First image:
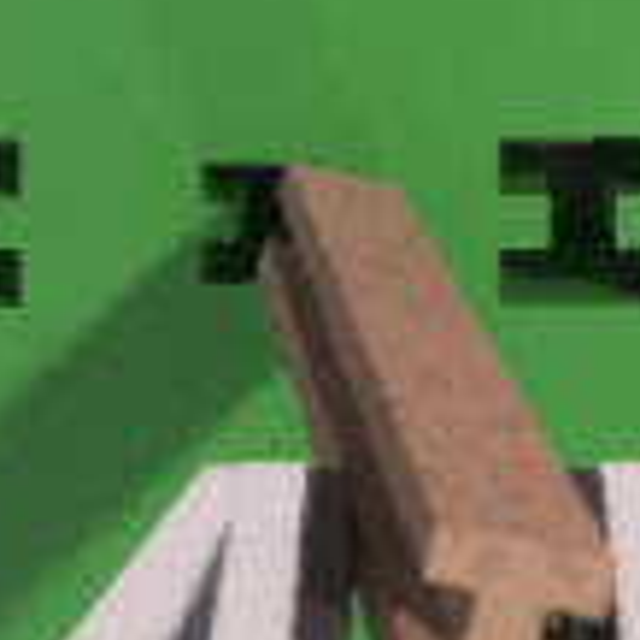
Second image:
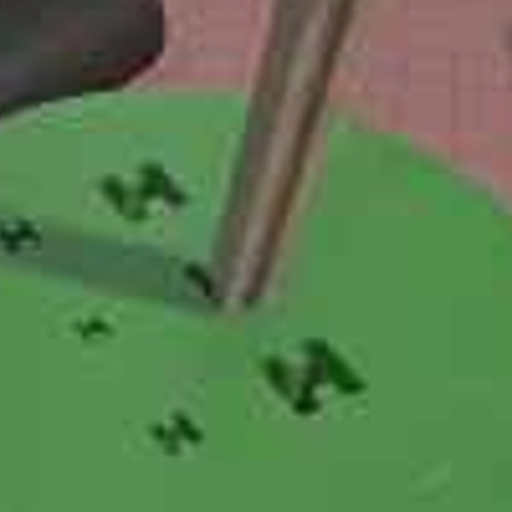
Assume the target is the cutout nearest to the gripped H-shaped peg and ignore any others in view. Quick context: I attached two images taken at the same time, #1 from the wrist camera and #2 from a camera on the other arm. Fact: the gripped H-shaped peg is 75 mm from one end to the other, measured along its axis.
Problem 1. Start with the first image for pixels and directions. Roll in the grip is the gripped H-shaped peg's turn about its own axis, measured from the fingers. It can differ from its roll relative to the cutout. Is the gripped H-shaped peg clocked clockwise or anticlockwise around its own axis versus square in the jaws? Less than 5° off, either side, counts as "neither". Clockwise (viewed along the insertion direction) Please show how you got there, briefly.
Across its tip, its midline runs from [272, 215] to [382, 242]
Square in the fingers, that would run from [270, 230] to [384, 227]
So it's rolled about 15° clockwise
So: Clockwise
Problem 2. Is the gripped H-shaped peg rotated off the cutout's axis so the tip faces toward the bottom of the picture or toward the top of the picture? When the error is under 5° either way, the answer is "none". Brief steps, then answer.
Tip at [327, 229]
50 mm back along its center line: [424, 451]
If it were straight, that would be at [299, 425]
The difference has a component of 28.5 px toward the bottom of the picture
At about 21.74 px/mm, that's 28.5 / 21.74 = 1.3 mm
Its tail end leans asin(1.3 / 50) = 1° that way, so its tip points toward the top of the picture
So: none
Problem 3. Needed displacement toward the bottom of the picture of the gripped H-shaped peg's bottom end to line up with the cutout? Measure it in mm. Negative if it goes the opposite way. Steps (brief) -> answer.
Tip at [327, 229], cutout at [260, 222]
Gap along the axis ≈ 2.3 mm
Pushed straight in, it lands at [328, 222]
Its miss has a component of 0.2 px toward the top of the picture
Scale that way ≈ 15.83 px/mm
Offset = 0.2 / 15.83 = 0.0 mm
So: 0.0
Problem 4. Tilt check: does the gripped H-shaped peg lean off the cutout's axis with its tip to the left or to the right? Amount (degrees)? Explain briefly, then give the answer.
Tip at [327, 229]
50 mm back along its center line: [424, 451]
If it were straight, that would be at [299, 425]
The difference has a component of 125.4 px to the right
At about 21.68 px/mm, that's 125.4 / 21.68 = 5.8 mm
Its tail end leans asin(5.8 / 50) = 7° that way, so its tip points to the left
So: 7° left
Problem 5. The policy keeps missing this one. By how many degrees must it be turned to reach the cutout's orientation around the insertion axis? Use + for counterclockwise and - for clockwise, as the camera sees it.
15°
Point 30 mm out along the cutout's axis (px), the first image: [233, 323]
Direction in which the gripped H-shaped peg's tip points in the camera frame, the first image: [-0.13, -0.05, 0.99]
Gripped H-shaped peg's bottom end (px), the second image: [241, 284]
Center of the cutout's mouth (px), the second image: [220, 277]
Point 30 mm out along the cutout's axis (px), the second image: [254, 94]
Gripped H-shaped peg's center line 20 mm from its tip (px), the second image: [272, 179]
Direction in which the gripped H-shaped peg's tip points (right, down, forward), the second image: [-0.03, 0.52, 0.85]
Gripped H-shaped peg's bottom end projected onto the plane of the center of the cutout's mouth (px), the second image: [238, 296]
